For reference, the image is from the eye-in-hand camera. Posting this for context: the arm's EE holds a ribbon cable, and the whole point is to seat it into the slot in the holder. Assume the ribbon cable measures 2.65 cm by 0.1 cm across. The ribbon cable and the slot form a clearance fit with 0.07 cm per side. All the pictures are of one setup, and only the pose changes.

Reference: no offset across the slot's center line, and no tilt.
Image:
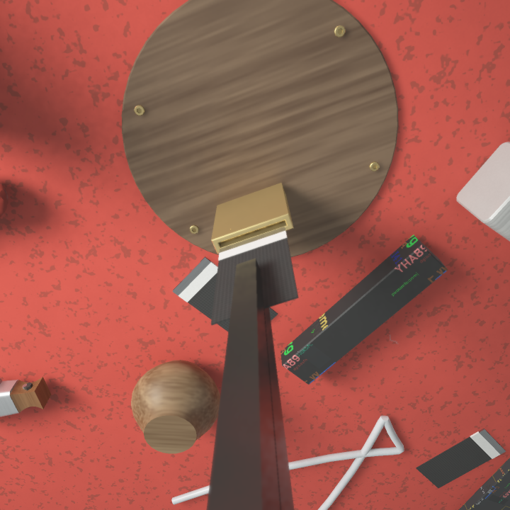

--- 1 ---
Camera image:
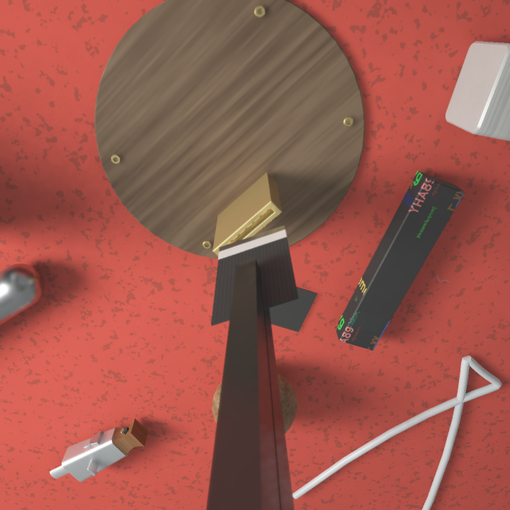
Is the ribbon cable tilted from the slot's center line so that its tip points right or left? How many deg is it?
0°
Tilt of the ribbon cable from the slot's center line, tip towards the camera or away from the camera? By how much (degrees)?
Towards, 1°
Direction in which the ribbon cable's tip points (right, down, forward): [-0.02, -0.45, 0.89]
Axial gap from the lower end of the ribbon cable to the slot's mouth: 0.0091 m

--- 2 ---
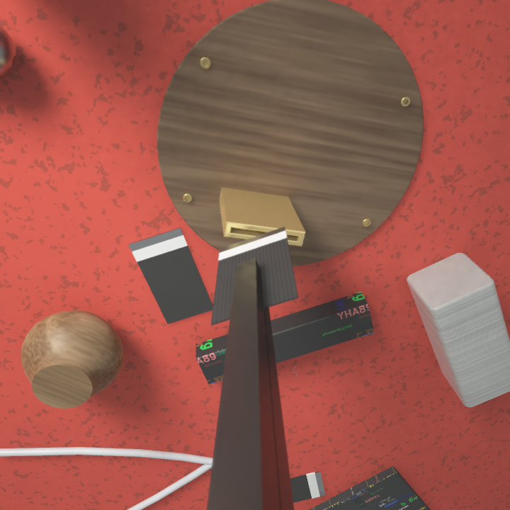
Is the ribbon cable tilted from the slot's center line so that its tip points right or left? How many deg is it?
Right, 5°
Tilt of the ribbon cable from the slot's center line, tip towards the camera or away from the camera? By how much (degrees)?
Away, 3°
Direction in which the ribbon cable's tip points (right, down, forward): [-0.02, -0.44, 0.90]
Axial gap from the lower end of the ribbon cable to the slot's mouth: 0.0054 m

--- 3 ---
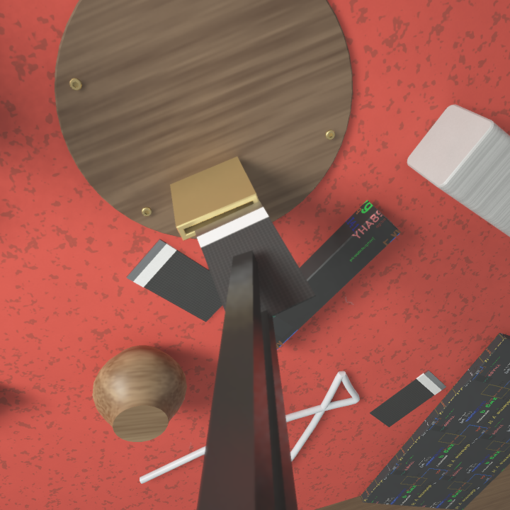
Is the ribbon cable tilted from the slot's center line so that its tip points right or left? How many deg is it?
Left, 4°
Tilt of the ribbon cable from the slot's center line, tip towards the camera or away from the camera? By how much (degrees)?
Towards, 10°
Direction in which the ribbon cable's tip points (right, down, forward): [-0.31, -0.62, 0.72]
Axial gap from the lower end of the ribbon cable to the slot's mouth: 0.0010 m

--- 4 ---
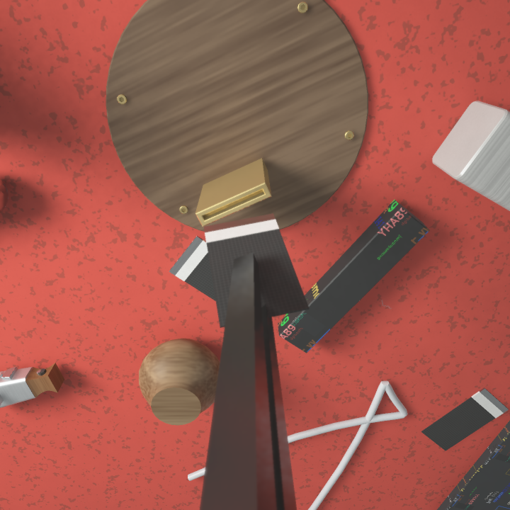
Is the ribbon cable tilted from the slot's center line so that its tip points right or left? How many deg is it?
Left, 10°
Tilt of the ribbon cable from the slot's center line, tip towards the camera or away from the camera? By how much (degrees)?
Towards, 12°
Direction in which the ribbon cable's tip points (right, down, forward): [-0.18, -0.61, 0.77]
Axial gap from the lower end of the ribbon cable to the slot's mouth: 0.0207 m
